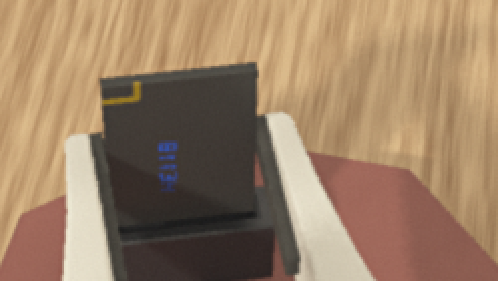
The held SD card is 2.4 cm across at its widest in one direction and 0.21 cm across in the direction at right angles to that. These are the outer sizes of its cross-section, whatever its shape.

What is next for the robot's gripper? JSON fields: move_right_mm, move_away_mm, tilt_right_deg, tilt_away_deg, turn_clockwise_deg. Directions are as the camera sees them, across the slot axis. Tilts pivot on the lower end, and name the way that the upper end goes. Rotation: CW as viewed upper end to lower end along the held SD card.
{"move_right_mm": -0.5, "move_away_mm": 0.1, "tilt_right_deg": 0, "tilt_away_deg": 0, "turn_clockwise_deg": 0}
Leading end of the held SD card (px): (182, 214)
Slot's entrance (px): (179, 214)
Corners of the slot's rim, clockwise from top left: (101, 214), (253, 197), (257, 215), (104, 233)
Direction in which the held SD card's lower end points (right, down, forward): [-0.02, 0.57, 0.82]

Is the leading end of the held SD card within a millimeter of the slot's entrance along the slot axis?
Yes
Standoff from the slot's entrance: 0.2 mm
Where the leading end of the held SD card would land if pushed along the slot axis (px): (182, 215)
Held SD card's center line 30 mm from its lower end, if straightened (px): (179, 84)
